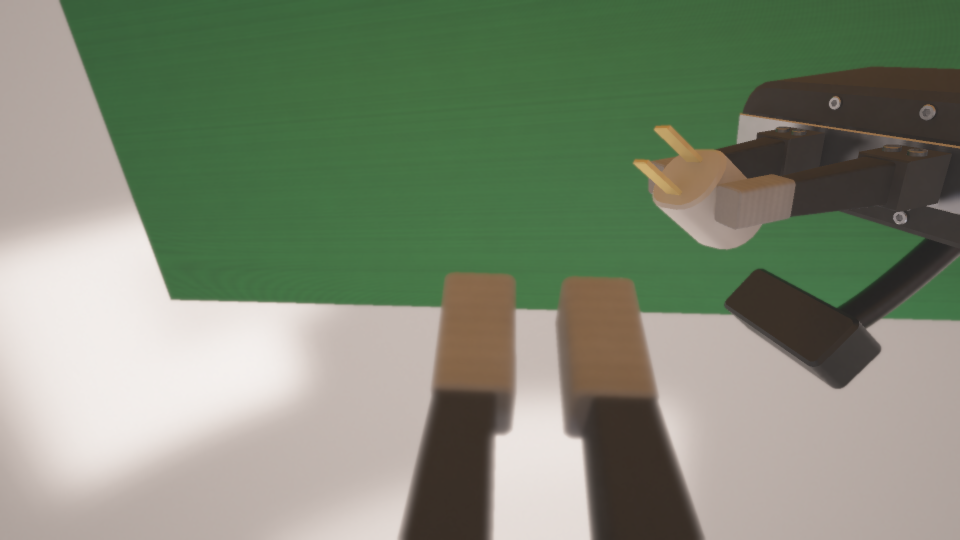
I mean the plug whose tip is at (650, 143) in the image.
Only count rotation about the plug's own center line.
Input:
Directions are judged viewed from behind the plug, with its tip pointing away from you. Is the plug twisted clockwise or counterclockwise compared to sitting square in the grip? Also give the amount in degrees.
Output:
10 degrees clockwise
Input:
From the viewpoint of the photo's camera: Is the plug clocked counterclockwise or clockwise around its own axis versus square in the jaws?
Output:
Counterclockwise
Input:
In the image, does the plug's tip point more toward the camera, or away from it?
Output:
Toward
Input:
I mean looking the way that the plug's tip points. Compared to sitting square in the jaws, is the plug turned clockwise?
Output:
Yes
